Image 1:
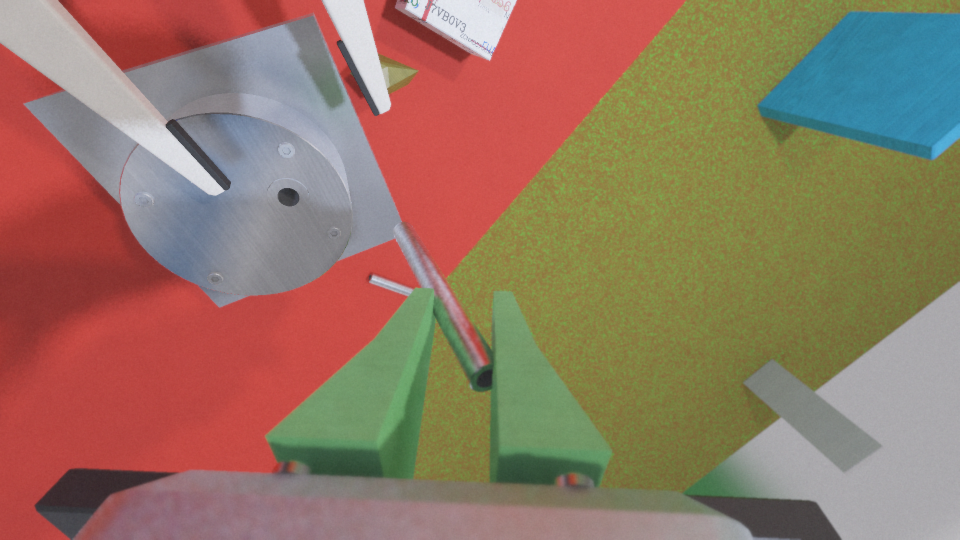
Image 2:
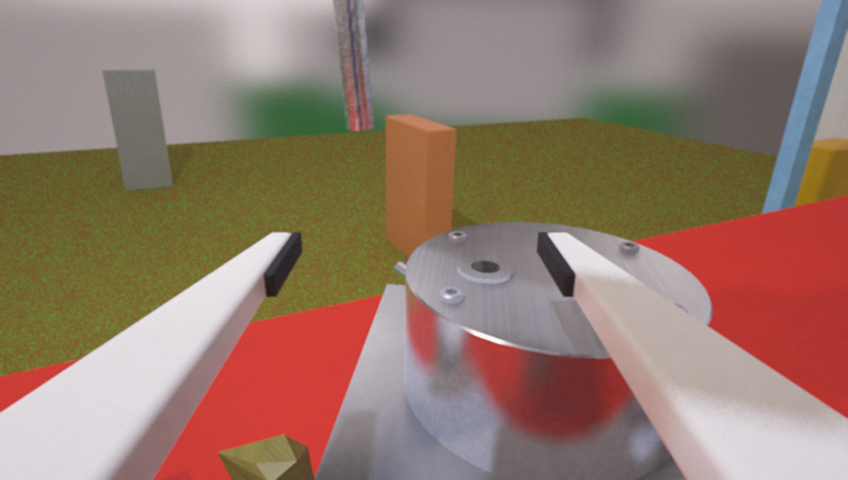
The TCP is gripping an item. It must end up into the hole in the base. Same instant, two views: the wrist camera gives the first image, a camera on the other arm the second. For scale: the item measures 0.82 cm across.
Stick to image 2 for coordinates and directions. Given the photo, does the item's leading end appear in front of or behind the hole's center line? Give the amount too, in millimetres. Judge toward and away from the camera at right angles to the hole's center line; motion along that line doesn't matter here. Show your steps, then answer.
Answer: Image 2: leading end at (360, 127), hole at (485, 266)
Image 1: leading end at (403, 231), hole at (288, 197)
Let g be the gap along the axis, d the offset away from image 2's camera, and s the offset to the right in image 2
s ≈ -38.0 mm
In image 2 it looks 38.4 mm out along the axis: 0.91 g + 0.41 d + 0.06 s = 38.4
In image 1 it looks 41.3 mm across the axis (right is positive): 0.65 d - 0.76 s = 41.3
Solving: g = 36.1 mm, d = 19.1 mm
Answer: Behind, 19.1 mm

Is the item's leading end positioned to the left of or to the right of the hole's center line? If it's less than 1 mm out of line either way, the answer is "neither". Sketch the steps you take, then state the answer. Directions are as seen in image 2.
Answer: Leading end at (360, 127), hole at (485, 266)
Gap along the axis ≈ 36.0 mm
Pushed straight in, it lands at (362, 238)
Its miss has a component of 123.3 px to the left
Scale that way ≈ 3.24 px/mm
Offset = 123.3 / 3.24 = 38.1 mm
Answer: Left

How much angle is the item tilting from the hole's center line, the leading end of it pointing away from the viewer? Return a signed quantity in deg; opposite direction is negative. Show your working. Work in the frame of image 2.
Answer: If it were straight, the item would be seen about 80° from end-on
It's seen about 77° from end-on
Its tail end leans 80 - 77 = 3° toward the viewer, so its leading end points away from the viewer
Answer: 3
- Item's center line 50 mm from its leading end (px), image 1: (441, 298)
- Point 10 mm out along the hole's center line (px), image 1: (287, 207)
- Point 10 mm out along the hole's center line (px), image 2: (488, 234)
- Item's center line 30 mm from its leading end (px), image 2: (349, 19)
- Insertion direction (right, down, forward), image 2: [-0.02, 0.93, 0.36]
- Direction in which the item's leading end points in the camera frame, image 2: [0.05, 0.91, 0.41]
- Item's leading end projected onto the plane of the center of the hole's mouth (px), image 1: (389, 195)
